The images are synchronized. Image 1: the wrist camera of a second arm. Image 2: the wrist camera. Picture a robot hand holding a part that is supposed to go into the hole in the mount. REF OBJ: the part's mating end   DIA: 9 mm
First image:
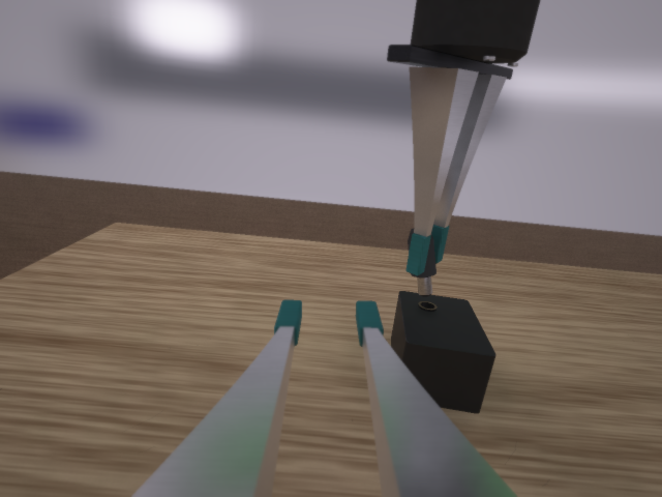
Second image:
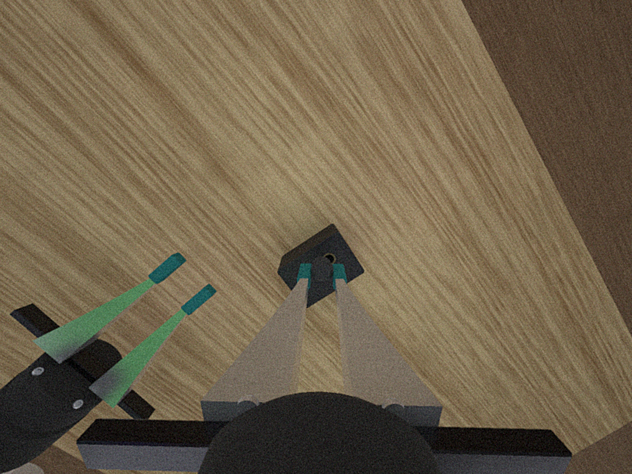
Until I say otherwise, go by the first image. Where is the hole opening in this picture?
(427, 305)

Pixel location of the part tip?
(425, 294)

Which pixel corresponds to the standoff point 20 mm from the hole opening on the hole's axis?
(433, 277)

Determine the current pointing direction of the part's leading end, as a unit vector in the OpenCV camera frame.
[0.14, 0.97, 0.19]

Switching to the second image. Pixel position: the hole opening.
(329, 259)

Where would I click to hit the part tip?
(321, 264)

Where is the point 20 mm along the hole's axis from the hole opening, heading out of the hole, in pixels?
(331, 267)

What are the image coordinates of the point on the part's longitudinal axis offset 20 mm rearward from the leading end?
(321, 267)

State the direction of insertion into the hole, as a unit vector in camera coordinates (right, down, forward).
[-0.06, -0.24, 0.97]

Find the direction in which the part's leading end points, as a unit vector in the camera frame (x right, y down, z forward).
[-0.01, 0.03, 1.00]

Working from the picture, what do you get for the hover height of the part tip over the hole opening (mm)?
10.3

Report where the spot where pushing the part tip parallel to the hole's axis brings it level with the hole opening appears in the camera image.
(320, 259)

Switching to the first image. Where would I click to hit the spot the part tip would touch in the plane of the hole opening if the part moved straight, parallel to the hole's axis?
(422, 309)

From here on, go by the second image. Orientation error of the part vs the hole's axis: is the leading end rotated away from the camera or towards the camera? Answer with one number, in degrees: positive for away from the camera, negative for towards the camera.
16

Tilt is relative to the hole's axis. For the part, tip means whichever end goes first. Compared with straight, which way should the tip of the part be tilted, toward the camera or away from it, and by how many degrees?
Toward the camera, 16°

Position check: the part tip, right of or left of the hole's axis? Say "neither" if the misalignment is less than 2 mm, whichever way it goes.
left

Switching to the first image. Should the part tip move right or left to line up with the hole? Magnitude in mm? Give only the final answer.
2.5 mm right
